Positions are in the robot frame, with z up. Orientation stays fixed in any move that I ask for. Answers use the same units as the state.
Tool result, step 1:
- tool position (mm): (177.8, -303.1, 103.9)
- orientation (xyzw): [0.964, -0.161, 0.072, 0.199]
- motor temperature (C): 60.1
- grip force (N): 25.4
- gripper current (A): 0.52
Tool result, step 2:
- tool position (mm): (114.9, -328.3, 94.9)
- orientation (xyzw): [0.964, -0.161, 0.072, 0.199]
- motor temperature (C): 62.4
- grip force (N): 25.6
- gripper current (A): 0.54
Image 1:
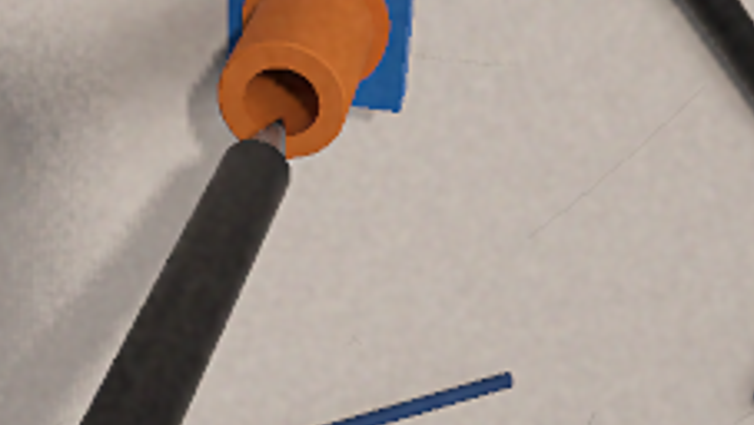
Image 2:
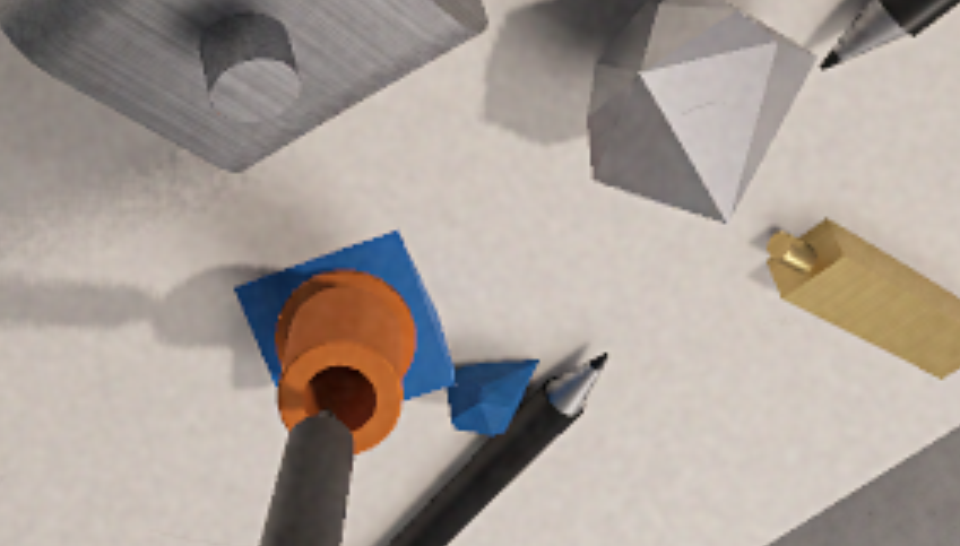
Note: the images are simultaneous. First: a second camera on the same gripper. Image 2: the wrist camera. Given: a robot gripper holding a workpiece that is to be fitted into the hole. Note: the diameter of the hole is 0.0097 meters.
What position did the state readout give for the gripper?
(114.9, -328.3, 94.9)
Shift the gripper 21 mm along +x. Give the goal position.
(135.9, -328.3, 94.9)
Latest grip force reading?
25.6 N
